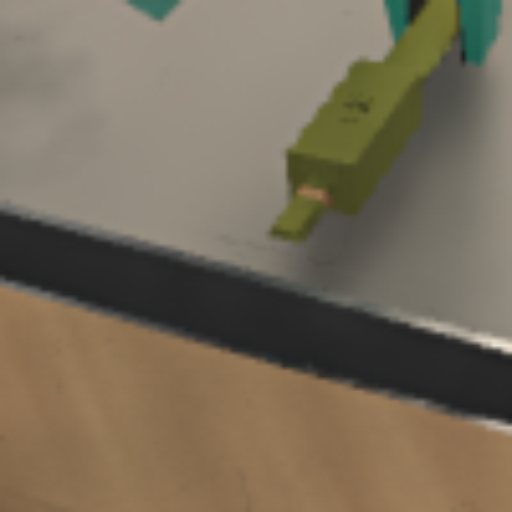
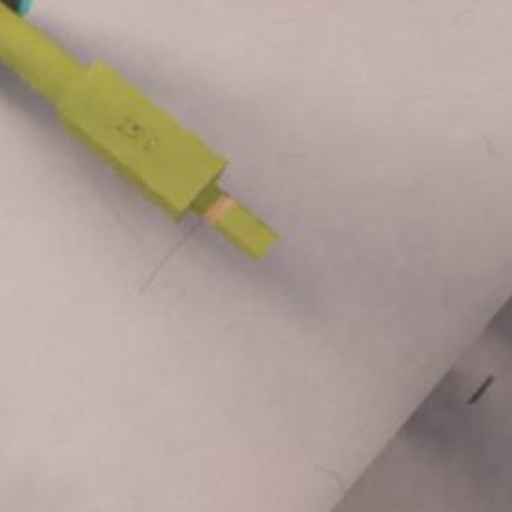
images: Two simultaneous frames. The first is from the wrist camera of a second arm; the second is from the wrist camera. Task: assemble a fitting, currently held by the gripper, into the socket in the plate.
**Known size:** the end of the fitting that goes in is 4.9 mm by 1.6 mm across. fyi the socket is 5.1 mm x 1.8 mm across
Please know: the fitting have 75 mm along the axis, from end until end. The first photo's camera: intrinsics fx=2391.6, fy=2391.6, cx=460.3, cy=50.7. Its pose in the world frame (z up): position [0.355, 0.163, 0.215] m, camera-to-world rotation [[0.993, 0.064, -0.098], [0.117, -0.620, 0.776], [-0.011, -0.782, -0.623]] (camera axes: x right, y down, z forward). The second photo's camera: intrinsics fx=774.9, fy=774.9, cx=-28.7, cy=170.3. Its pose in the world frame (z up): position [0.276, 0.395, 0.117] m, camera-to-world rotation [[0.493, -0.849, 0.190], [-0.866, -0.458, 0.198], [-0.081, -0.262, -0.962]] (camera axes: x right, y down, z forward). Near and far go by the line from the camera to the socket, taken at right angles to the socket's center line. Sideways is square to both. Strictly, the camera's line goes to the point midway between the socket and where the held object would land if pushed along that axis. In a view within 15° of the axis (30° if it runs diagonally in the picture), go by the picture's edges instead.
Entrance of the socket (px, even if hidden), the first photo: (202, 397)
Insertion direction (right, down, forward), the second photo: [0.71, 0.66, -0.24]
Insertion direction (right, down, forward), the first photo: [-0.37, 0.58, -0.72]
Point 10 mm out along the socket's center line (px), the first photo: (240, 338)
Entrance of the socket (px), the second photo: (481, 390)

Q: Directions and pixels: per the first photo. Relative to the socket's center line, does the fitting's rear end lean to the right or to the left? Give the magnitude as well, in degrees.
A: Right, 2°

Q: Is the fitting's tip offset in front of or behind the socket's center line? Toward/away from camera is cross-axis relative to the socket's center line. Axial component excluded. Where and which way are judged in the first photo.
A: Behind

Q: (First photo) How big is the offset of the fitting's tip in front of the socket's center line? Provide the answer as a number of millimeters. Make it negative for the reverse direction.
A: -2.9
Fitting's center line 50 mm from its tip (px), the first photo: (435, 27)

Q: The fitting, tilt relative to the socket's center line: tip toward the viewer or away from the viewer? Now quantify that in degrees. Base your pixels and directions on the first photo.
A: Toward, 4°

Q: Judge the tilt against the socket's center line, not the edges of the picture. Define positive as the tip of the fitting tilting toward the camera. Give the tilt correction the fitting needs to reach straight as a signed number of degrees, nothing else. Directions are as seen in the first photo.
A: -4
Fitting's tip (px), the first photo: (284, 235)
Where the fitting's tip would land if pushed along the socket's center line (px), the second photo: (457, 410)
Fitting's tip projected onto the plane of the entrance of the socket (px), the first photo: (176, 398)
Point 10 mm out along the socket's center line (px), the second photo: (412, 332)
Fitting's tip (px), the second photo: (268, 248)
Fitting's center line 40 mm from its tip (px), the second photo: (47, 68)
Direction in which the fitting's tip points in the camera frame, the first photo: [-0.37, 0.52, -0.77]

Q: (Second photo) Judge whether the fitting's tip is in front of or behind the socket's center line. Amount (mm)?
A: Behind, 0.3 mm
